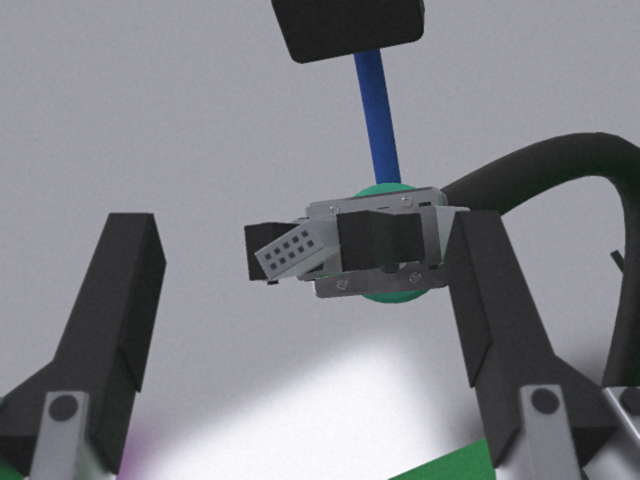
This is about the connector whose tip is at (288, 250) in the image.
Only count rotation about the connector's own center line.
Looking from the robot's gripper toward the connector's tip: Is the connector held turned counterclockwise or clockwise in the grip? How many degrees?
Clockwise, 24.2 degrees
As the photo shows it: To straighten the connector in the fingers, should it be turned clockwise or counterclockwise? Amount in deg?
Clockwise, 24.2 degrees
